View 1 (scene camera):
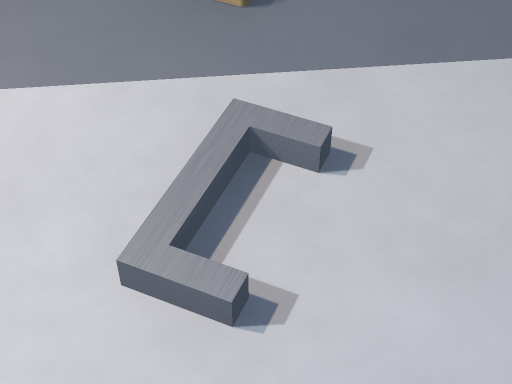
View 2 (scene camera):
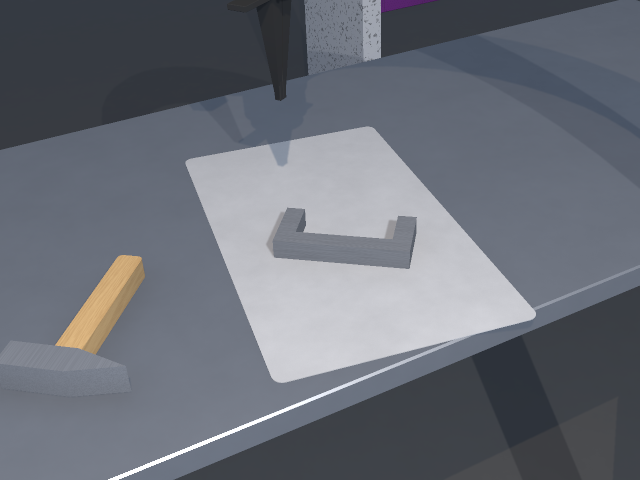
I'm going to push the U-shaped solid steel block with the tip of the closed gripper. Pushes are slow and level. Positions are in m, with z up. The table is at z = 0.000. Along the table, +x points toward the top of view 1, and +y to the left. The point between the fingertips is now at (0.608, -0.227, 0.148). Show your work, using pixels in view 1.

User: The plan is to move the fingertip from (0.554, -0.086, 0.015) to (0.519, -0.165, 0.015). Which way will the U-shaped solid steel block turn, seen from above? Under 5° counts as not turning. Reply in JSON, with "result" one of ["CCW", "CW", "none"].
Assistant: Center of mass: (217, 195)
Path: (114, 202) to (252, 250)
Looking along the push, its line passes 0.032 m right of the center of mass.
Pushing on the right turns it counterclockwise.
Answer: {"result": "CCW"}
